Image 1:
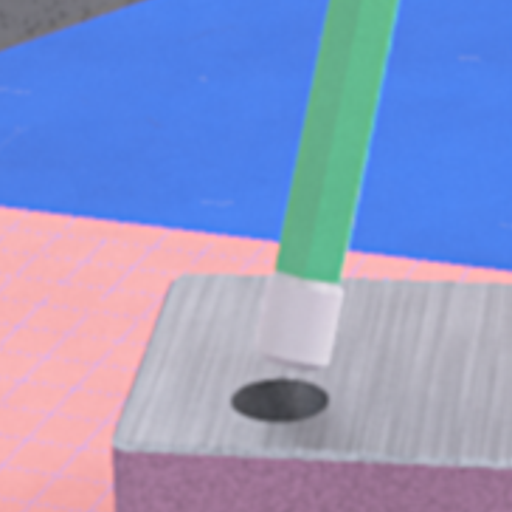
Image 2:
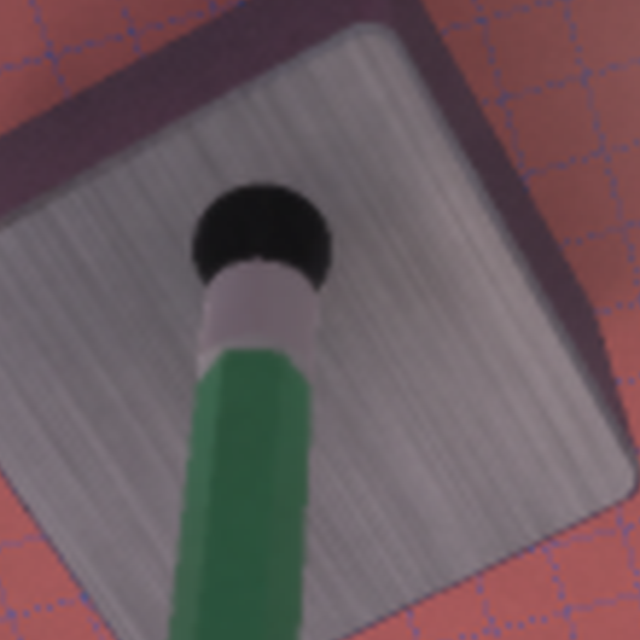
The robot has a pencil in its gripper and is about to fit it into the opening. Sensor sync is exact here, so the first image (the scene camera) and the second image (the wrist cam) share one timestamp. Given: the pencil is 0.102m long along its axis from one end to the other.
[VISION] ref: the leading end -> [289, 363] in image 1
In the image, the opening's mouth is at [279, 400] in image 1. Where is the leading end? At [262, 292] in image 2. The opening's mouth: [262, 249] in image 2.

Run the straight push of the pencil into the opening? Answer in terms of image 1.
Not yet. Swing the pencil's rear end 14 deg left and 17 deg towards the camera, pivoting on its leading end. Move the pencil 1.2 mm left and 1.8 mm towards the camera. Then push it straight in.
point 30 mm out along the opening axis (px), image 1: [271, 153]
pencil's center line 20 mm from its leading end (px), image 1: [325, 190]
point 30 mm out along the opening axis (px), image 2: [238, 409]
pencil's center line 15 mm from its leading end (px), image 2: [250, 434]
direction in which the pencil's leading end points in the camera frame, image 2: [0.00, -0.65, 0.76]
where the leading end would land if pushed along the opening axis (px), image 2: [264, 275]
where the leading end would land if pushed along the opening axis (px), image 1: [290, 392]
